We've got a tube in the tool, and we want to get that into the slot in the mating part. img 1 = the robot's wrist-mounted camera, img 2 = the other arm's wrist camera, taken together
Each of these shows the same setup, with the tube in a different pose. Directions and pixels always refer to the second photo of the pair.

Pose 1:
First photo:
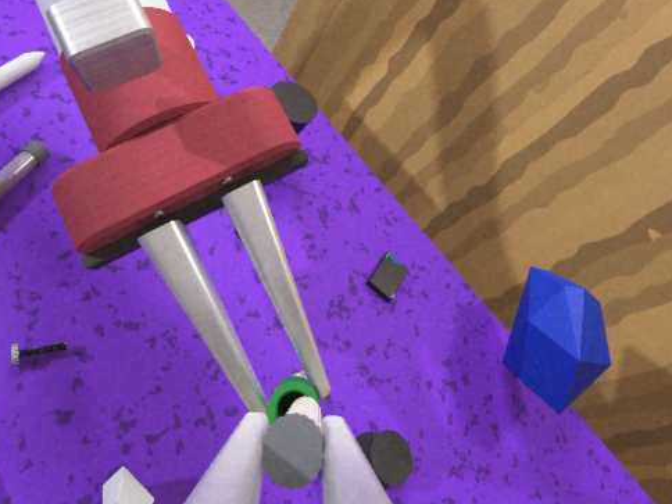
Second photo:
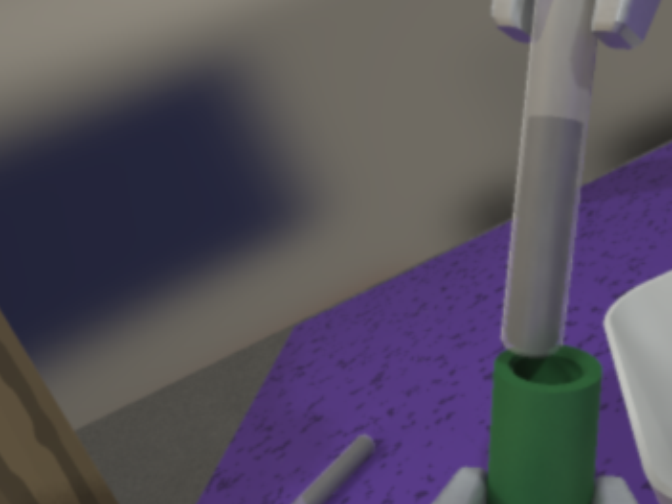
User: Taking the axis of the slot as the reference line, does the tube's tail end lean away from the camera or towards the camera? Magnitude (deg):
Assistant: towards, 2°
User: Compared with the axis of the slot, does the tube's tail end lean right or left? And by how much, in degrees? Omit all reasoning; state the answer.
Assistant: right, 3°
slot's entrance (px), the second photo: [548, 365]

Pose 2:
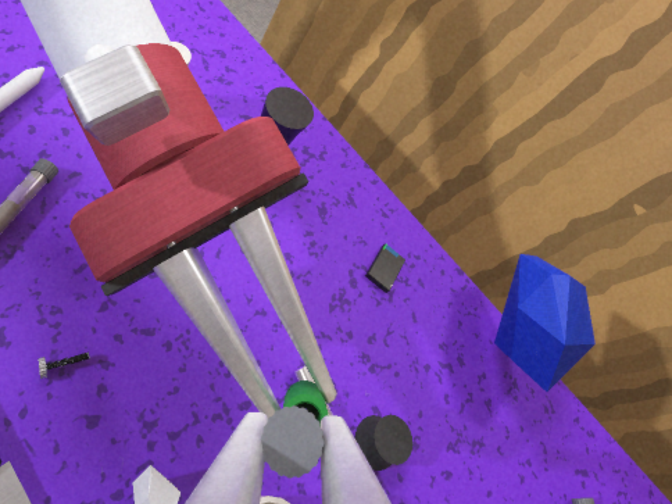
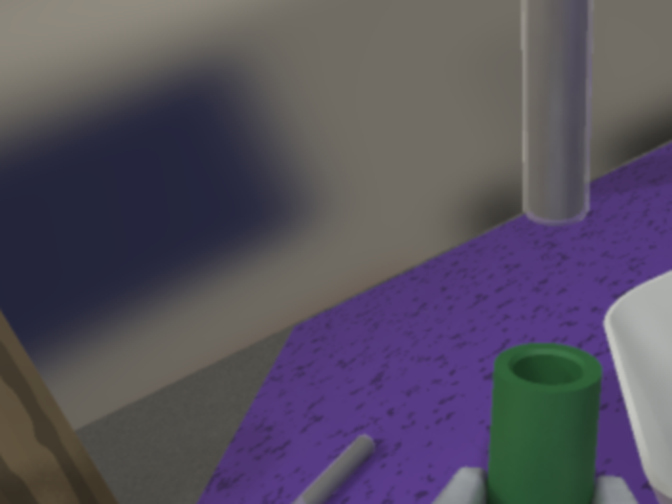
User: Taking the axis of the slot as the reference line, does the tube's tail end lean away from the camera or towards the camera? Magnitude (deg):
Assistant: towards, 11°
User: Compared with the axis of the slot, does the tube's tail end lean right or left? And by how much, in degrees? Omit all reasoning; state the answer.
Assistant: left, 3°
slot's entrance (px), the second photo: [548, 365]

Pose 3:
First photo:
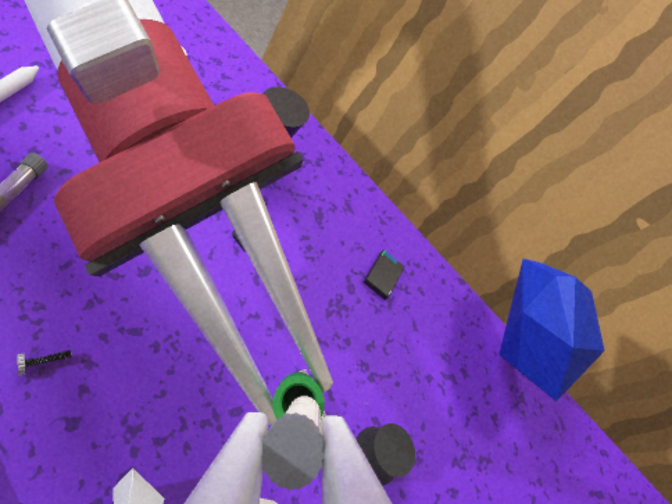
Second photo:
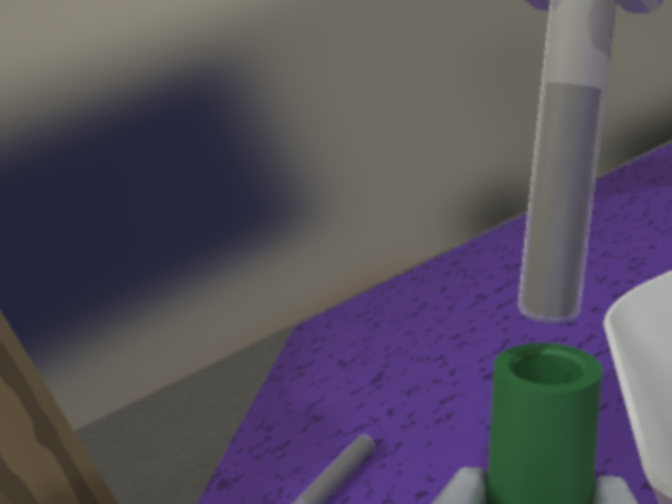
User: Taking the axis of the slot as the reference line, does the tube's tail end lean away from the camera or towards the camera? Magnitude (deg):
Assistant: towards, 1°
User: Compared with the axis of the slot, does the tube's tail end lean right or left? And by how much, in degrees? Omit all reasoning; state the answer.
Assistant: right, 3°
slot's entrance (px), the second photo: [548, 365]

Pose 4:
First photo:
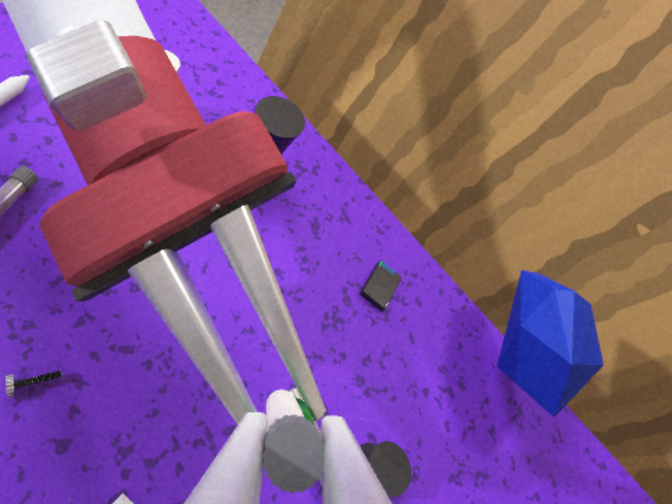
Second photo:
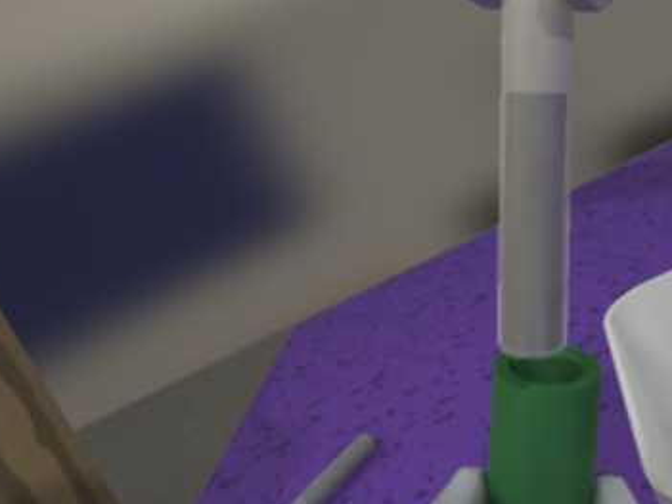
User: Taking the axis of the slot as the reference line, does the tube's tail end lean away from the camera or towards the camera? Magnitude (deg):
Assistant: away, 4°
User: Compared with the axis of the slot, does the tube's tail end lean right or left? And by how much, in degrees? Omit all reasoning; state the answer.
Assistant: left, 2°
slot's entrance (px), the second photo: [548, 365]

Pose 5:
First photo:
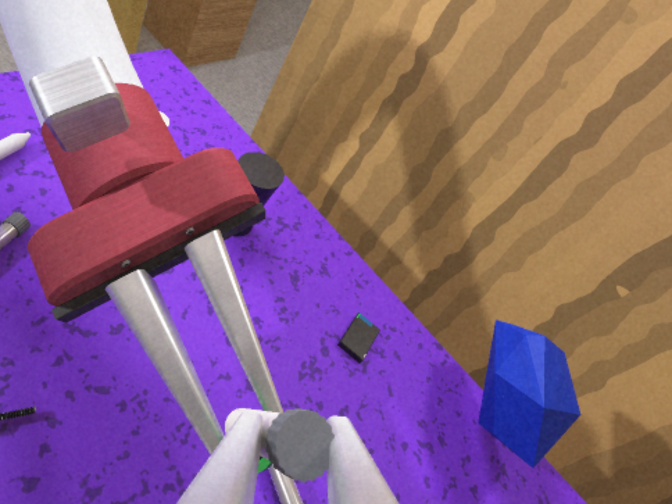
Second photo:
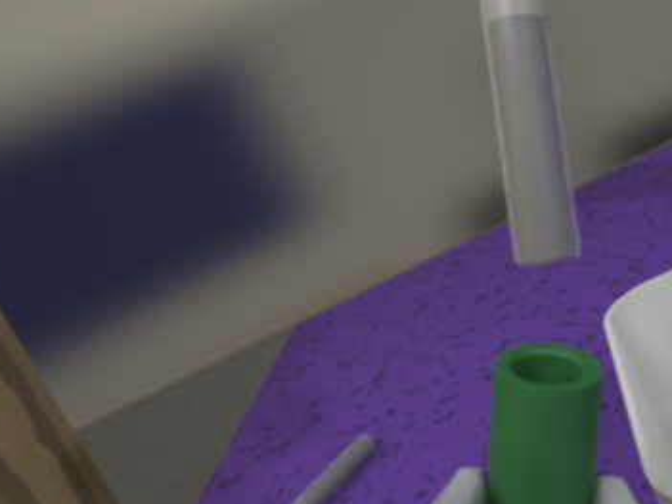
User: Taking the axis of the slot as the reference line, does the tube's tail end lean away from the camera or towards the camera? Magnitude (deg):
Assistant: away, 13°
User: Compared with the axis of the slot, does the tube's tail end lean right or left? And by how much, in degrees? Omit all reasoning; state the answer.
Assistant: left, 12°
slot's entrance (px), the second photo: [548, 365]
